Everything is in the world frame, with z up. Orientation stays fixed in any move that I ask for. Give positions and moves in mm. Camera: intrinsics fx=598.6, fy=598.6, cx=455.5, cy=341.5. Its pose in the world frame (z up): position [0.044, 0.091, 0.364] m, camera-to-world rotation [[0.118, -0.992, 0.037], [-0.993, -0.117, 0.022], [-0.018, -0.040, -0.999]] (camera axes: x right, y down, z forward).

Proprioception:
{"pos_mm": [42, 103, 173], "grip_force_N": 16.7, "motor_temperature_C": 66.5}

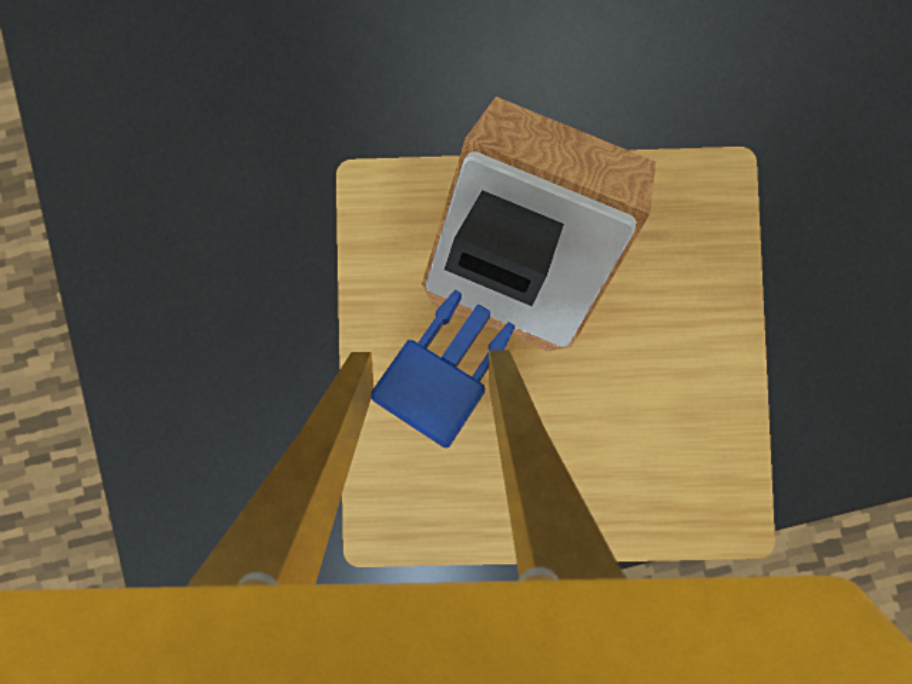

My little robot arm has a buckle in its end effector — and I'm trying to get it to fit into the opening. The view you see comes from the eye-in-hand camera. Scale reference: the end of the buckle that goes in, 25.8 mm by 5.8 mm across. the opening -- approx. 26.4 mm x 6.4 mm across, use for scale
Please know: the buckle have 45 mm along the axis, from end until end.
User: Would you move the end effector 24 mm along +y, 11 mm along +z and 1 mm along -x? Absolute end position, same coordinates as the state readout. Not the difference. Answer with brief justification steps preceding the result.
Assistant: Now at [42, 103, 173]
Move by [-1, 24, 11]
x: 42 - 1 = 41
y: 103 + 24 = 127
z: 173 + 11 = 184
Answer: [41, 127, 184]
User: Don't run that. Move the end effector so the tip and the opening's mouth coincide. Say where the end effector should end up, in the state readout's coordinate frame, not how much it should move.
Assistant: [57, 101, 159]
